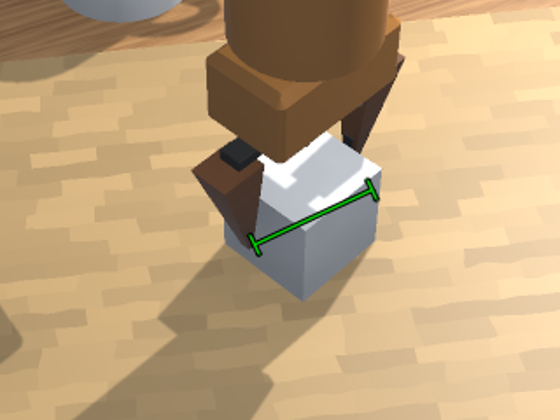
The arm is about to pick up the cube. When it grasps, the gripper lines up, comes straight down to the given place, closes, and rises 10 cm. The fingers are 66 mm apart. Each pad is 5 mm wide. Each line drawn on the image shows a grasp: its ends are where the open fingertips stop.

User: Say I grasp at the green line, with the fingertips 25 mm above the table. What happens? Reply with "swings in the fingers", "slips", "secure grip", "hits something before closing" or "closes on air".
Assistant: secure grip
